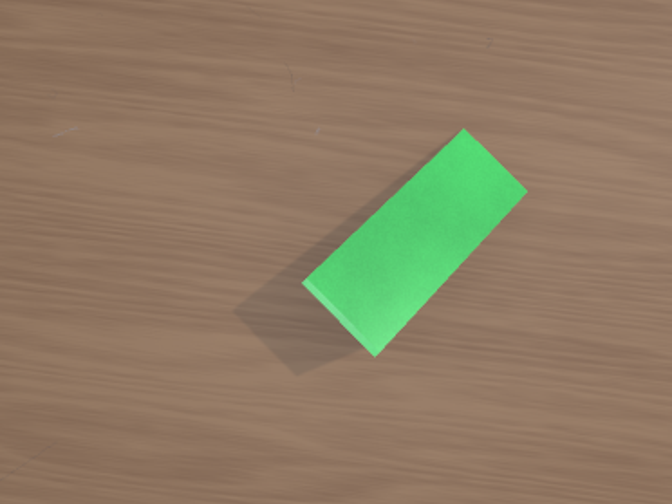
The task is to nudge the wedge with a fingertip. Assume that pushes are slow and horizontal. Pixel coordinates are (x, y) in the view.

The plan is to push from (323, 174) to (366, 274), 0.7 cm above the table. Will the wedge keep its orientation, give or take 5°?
No
